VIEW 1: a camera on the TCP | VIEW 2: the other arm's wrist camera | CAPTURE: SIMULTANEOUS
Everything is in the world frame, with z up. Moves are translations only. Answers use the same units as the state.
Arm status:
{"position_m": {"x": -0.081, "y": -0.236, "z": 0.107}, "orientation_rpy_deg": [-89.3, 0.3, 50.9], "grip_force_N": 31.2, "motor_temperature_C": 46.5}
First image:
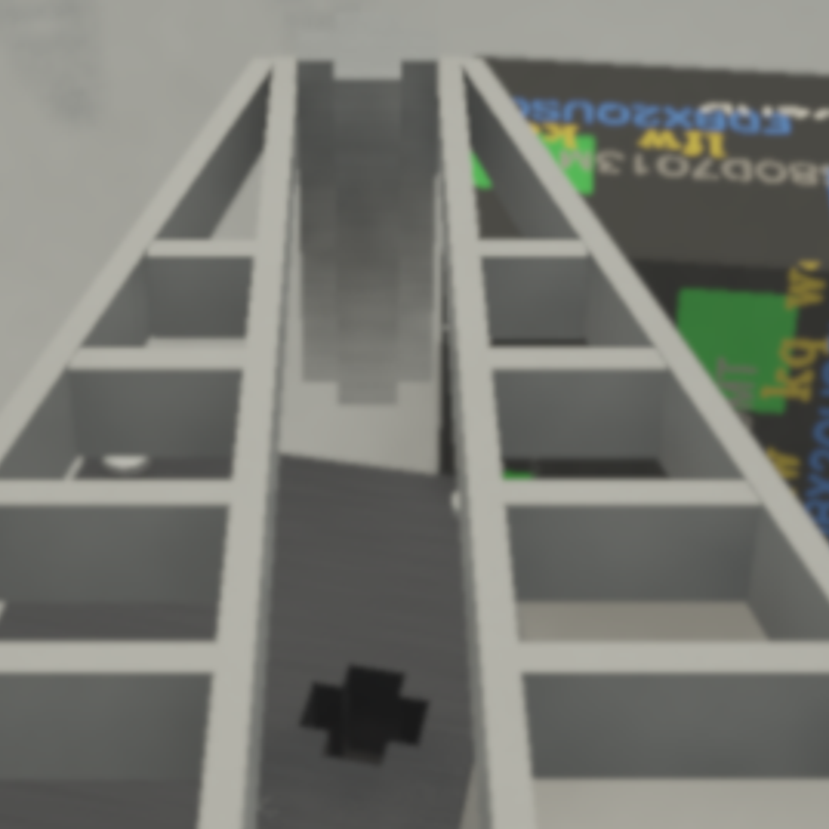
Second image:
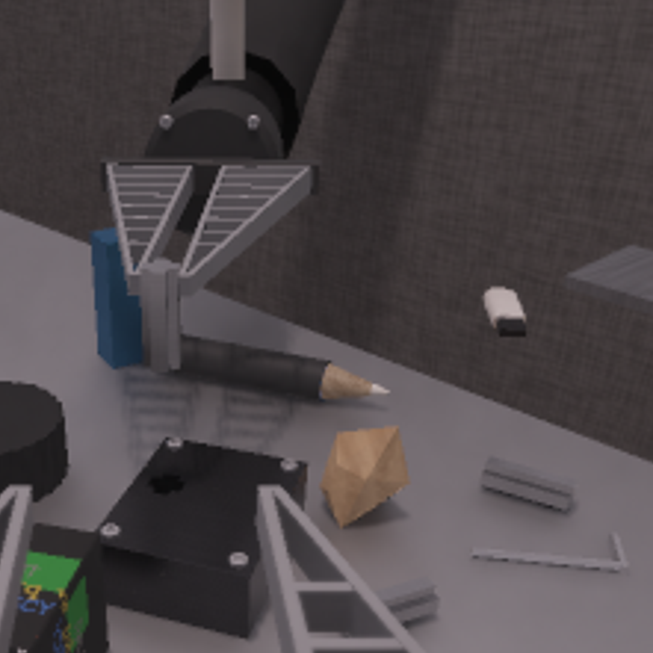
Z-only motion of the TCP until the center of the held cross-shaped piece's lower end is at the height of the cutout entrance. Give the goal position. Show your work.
Now at {"x": -0.081, "y": -0.236, "z": 0.107}
Move by {"x": 0.000, "y": 0.000, "z": -0.045}
x: -0.081 + 0.000 = -0.081
y: -0.236 + 0.000 = -0.236
z: 0.107 - 0.045 = 0.062
So: {"x": -0.081, "y": -0.236, "z": 0.062}

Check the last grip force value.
31.2 N

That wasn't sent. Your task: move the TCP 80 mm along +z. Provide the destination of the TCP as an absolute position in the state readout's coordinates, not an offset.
{"x": -0.081, "y": -0.236, "z": 0.187}
